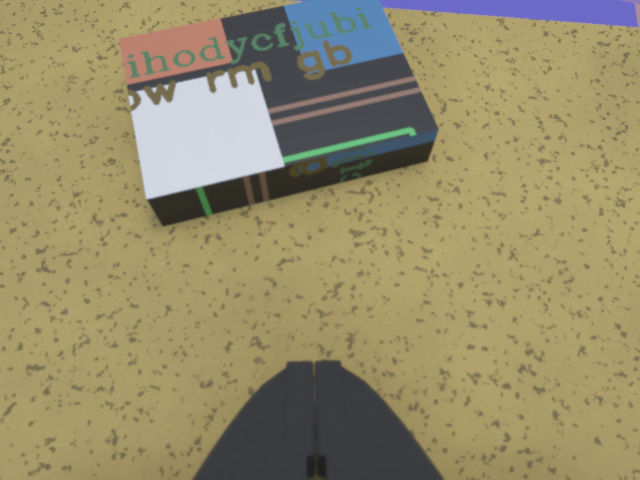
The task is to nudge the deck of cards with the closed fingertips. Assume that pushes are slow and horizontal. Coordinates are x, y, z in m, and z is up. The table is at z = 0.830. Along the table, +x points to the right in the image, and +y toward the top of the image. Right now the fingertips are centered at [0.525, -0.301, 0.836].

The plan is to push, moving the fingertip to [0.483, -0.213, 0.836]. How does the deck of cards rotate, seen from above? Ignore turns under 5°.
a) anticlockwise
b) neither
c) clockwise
c
